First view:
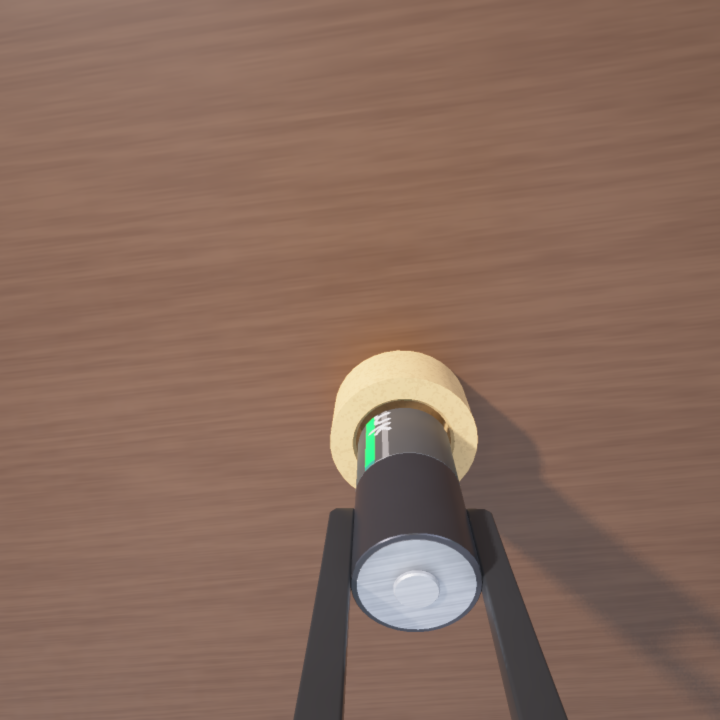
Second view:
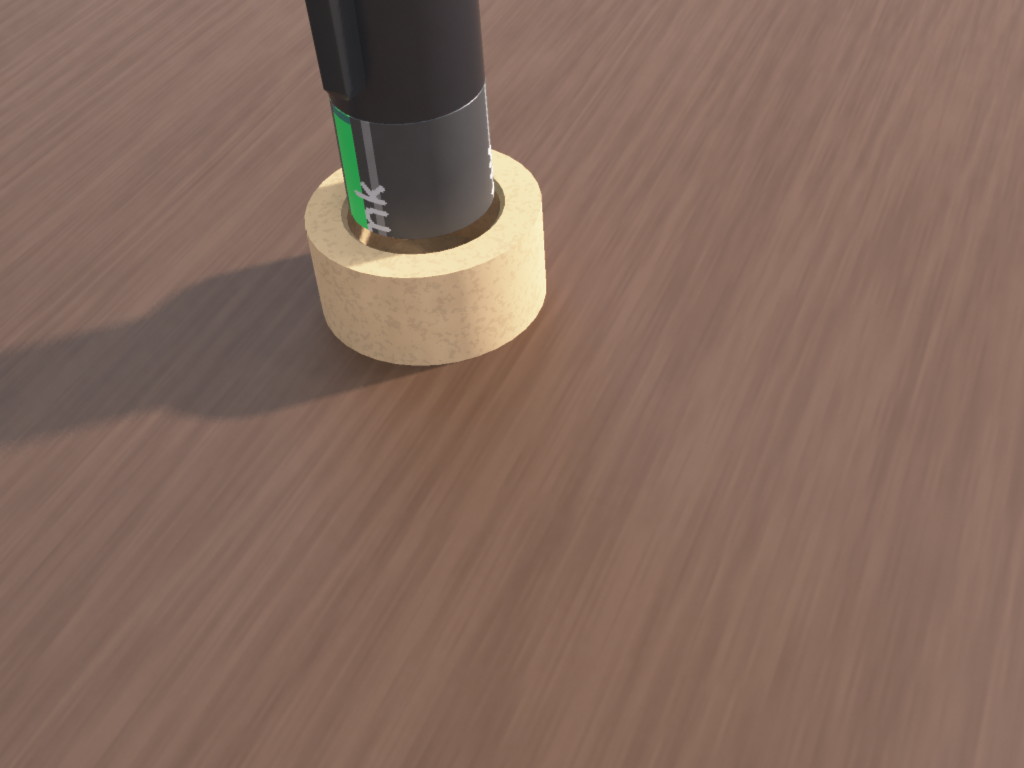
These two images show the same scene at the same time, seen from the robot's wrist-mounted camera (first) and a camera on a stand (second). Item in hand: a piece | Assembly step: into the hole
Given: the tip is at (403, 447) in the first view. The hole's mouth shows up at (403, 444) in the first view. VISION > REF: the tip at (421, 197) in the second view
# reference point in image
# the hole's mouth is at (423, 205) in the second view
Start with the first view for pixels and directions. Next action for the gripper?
It's lined up and straight, so push it straight in.

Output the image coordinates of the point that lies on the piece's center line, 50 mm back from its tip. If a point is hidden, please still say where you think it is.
(416, 586)

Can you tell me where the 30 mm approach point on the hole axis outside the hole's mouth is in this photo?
(409, 513)

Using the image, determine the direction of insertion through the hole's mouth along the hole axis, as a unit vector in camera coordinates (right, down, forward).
[0.03, -0.39, 0.92]

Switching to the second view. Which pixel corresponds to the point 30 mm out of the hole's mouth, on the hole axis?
(402, 50)

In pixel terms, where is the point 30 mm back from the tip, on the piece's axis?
(401, 41)

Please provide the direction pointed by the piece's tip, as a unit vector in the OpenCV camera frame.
[0.06, 0.74, 0.67]

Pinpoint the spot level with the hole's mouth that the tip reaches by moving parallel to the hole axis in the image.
(422, 204)

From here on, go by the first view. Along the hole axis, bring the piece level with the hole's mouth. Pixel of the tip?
(403, 444)
